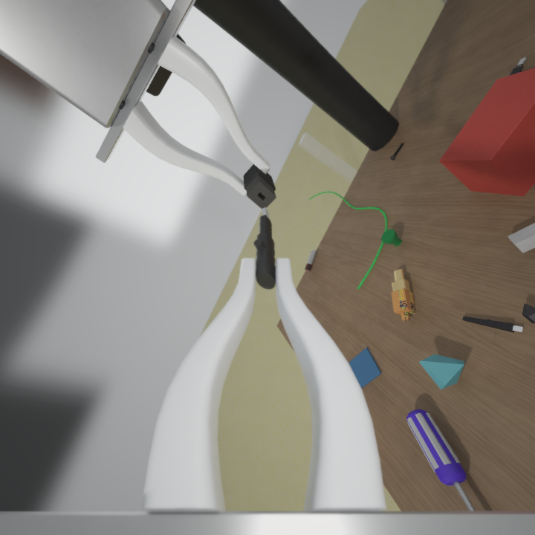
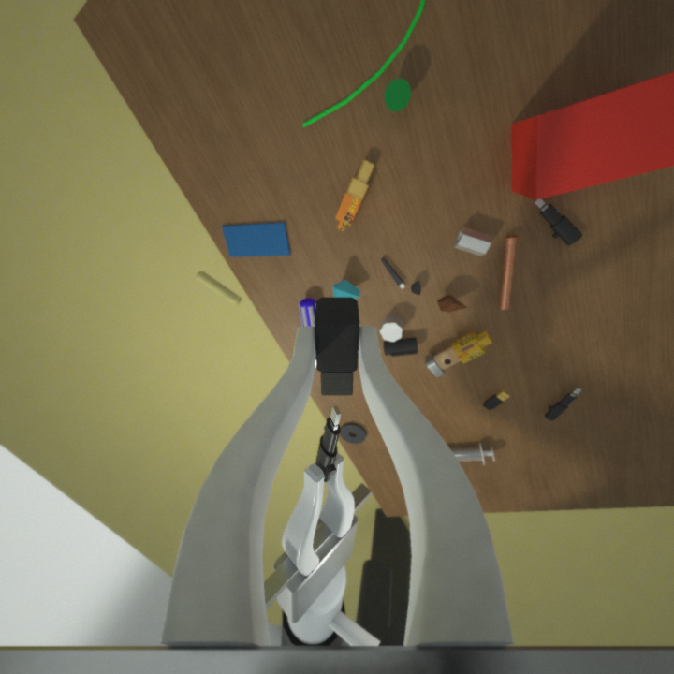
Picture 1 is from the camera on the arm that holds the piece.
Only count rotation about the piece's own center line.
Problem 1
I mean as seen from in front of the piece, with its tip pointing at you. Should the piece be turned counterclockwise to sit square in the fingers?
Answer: yes
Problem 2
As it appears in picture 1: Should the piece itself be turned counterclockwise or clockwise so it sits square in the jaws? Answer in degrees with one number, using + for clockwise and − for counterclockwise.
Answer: 22
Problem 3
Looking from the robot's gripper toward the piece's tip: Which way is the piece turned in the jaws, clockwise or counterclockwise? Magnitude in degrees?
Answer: 22 deg counterclockwise
